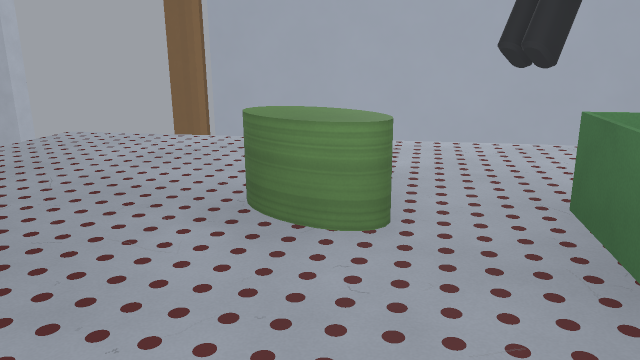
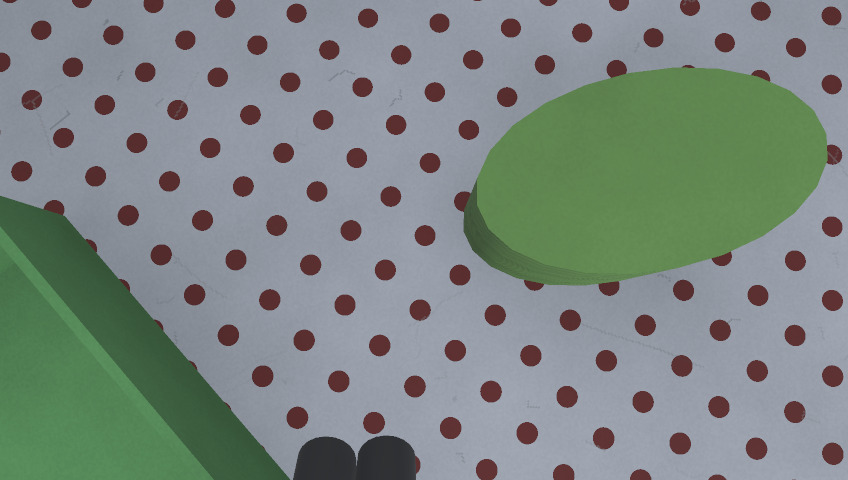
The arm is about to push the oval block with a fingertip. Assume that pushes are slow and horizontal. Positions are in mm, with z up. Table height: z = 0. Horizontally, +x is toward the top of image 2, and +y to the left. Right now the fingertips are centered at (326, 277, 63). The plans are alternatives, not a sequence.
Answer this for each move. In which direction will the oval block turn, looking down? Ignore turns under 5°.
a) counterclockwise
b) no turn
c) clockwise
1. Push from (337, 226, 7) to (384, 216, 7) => b
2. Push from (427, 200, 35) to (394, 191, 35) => c
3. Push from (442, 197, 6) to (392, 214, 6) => b
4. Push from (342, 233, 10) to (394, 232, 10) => c
